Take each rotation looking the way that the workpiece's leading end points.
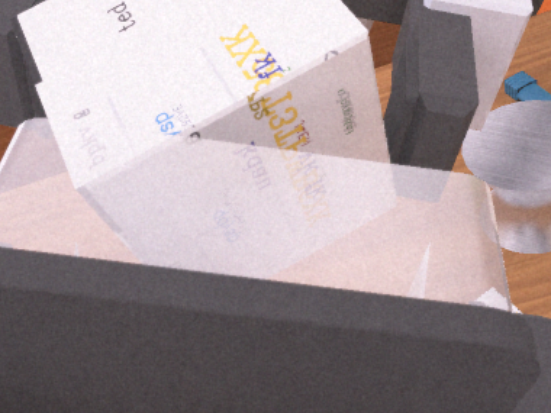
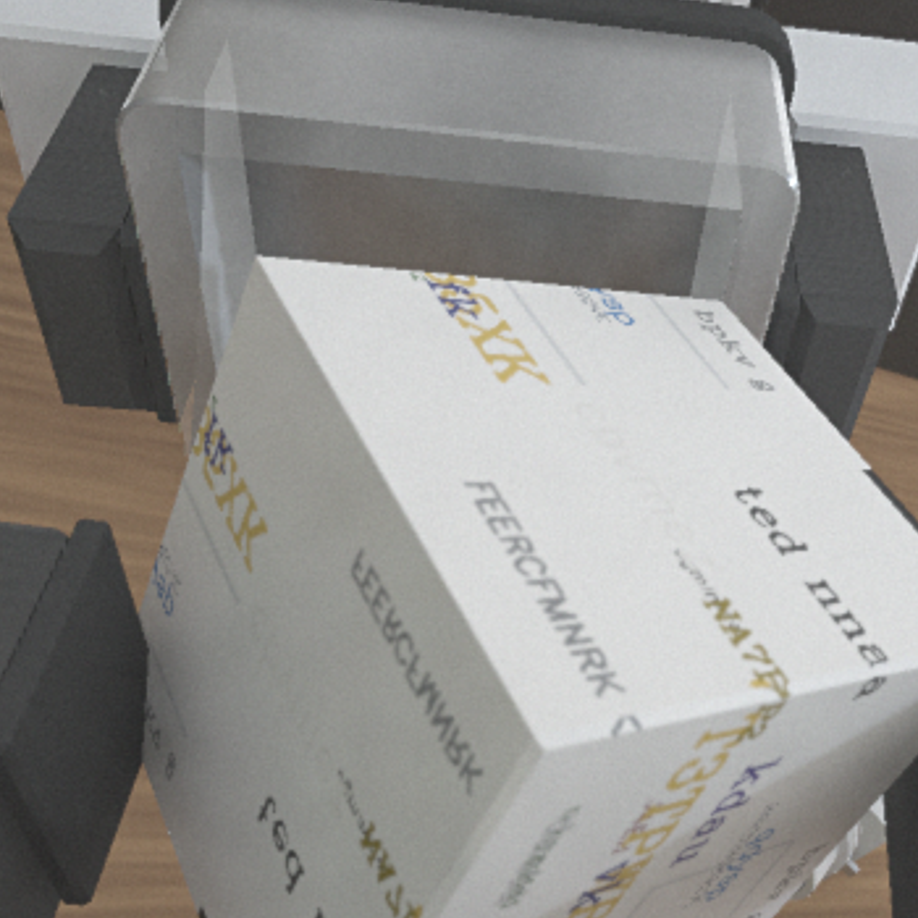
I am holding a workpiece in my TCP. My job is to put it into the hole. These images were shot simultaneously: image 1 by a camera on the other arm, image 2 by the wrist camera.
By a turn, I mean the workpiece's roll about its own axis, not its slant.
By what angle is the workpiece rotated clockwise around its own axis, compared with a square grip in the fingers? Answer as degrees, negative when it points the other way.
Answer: 21.9
